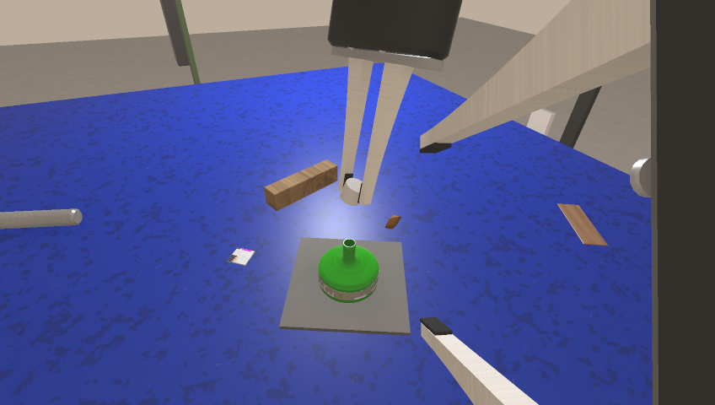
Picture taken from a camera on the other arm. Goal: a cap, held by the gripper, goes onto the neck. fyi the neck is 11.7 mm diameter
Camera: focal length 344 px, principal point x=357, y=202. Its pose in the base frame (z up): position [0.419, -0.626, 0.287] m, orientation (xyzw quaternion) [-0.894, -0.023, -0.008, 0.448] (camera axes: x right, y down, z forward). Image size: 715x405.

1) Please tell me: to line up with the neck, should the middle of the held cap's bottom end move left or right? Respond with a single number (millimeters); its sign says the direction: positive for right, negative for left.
1

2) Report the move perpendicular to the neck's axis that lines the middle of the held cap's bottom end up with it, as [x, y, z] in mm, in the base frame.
[0.7, -2.2, 0.0]

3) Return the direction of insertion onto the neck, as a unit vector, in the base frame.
[0.00, 0.00, -1.00]

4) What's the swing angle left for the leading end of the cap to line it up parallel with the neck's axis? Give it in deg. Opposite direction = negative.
-20

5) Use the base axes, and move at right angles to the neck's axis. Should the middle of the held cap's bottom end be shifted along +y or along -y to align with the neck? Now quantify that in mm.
2 mm -y

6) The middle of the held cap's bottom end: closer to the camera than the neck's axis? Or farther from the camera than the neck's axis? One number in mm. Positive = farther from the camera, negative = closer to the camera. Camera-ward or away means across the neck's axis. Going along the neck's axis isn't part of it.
2

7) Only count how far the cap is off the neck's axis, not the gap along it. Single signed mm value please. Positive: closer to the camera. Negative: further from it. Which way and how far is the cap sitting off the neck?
-2

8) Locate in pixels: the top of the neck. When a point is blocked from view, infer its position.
x=349, y=242

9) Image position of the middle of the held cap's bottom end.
x=350, y=198

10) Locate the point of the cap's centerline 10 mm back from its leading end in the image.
x=354, y=189

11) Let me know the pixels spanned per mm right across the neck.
1.1

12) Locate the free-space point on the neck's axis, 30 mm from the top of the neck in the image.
x=350, y=216

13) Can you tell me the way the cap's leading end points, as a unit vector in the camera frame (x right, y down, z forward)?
[-0.37, 0.72, 0.59]

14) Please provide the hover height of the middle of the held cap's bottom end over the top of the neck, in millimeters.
47

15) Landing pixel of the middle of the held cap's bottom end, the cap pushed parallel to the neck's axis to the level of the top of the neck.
x=348, y=241

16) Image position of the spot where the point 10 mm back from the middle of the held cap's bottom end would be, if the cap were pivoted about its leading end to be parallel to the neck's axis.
x=350, y=188
